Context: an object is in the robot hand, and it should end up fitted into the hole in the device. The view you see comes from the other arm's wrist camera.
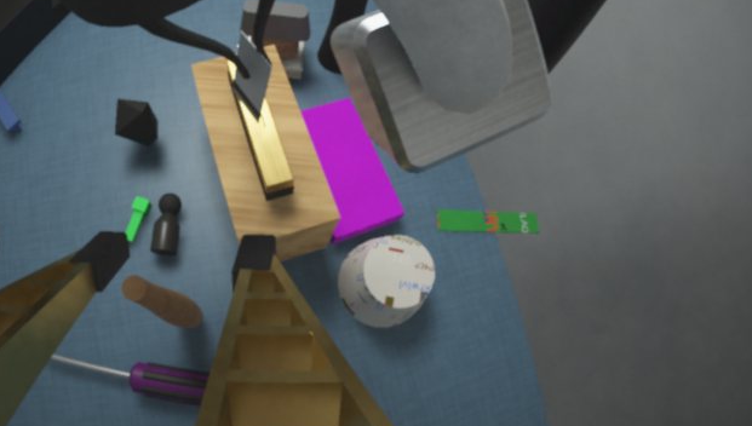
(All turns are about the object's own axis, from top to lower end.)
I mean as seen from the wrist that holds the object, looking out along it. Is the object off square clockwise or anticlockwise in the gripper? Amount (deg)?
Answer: 19° anticlockwise

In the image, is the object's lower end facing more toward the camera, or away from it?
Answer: away

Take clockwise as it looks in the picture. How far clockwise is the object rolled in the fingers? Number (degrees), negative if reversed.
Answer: -19

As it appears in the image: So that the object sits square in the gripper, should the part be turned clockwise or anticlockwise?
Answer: clockwise

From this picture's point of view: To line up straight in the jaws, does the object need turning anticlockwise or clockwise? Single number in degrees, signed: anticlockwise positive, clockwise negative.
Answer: -19
